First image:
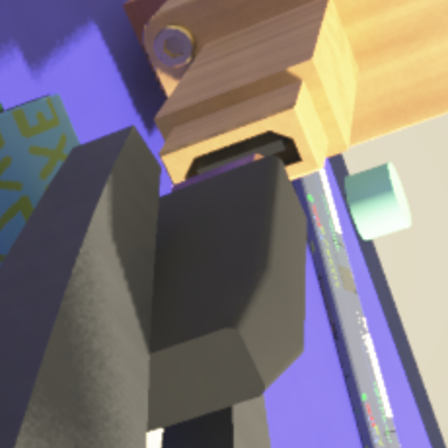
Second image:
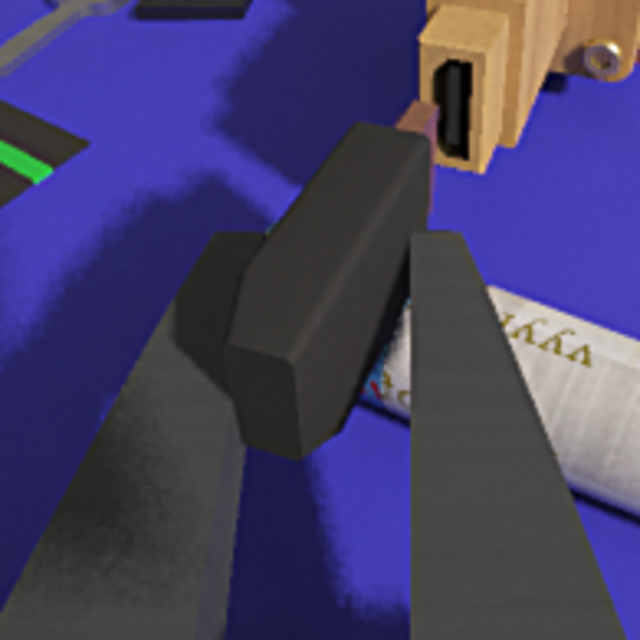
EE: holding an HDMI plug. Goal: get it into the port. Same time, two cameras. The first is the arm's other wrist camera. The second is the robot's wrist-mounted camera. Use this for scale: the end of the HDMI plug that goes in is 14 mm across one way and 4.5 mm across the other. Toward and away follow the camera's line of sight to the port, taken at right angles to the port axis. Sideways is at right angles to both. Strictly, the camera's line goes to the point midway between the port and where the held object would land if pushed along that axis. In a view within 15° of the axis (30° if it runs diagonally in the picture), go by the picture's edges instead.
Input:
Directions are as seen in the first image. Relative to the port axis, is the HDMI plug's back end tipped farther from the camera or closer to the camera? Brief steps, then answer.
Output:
If it were straight, the HDMI plug would be seen about 24° from end-on
It's seen about 22° from end-on
Its back end leans 24 - 22 = 2° closer to the camera, so its tip points farther from the camera
Final answer: Closer
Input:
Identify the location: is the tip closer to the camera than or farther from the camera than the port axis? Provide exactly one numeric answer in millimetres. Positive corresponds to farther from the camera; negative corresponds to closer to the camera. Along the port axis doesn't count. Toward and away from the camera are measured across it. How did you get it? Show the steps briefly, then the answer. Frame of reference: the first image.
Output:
The first image: tip at (222, 186), port at (239, 162)
The second image: tip at (417, 154), port at (451, 109)
Let g be the gap along the axis, d the offset away from the first image's camera, and s the offset to the right in the first image
s ≈ -0.8 mm
In the first image it looks 3.1 mm out along the axis: 0.38 g + 0.92 d + 0.01 s = 3.1
In the second image it looks 6.3 mm out along the axis: 0.59 g + 0.3 d - 0.75 s = 6.3
Solving: g = 10.1 mm, d = -0.8 mm
Final answer: -0.8
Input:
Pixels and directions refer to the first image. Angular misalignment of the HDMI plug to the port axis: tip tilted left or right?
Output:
Left
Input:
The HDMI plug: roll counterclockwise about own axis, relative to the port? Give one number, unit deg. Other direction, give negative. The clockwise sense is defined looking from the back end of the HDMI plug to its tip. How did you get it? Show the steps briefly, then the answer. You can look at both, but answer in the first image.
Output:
Across its tip, its midline runs from (165, 207) to (281, 164)
Matched to the port, that would run from (165, 207) to (281, 164)
So it's rolled about 0°
Final answer: 0
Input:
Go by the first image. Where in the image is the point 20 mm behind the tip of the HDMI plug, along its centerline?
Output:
(204, 263)
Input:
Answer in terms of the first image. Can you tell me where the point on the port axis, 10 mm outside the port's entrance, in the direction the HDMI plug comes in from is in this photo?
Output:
(226, 194)
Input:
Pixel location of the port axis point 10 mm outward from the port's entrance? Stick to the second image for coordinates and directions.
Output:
(426, 155)
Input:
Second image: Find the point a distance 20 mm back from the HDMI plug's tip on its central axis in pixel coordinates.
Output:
(354, 256)
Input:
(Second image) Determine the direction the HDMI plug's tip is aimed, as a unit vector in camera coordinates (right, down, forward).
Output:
[0.31, -0.60, 0.74]
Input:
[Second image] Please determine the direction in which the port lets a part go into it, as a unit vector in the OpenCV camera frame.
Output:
[0.32, -0.66, 0.69]
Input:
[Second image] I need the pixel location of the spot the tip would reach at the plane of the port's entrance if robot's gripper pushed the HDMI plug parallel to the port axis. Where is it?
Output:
(442, 108)
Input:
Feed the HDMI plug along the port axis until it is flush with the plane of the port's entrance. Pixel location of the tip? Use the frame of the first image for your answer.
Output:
(235, 154)
